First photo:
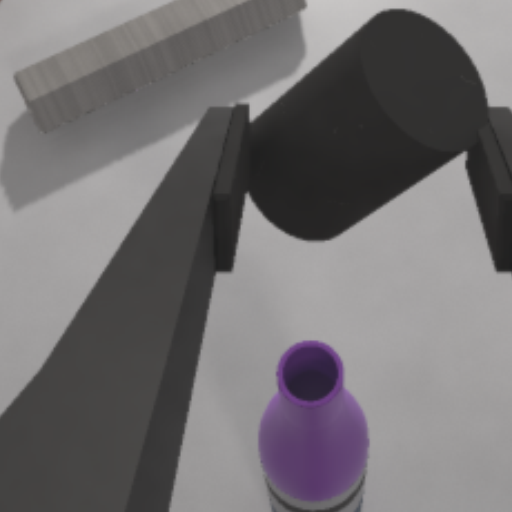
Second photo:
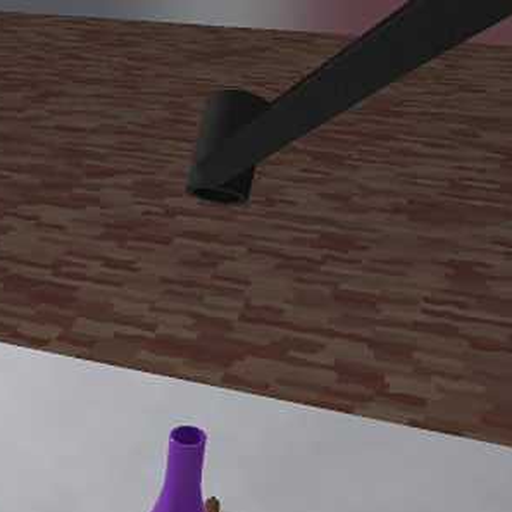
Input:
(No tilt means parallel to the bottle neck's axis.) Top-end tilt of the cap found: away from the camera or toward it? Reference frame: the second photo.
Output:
The top end is tilted 34° away from the camera.

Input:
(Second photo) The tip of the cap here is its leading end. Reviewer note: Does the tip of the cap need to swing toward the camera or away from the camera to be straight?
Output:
The tip needs to swing 34° away from the camera.

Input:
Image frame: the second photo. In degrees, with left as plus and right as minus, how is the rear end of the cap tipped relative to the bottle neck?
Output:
-7°
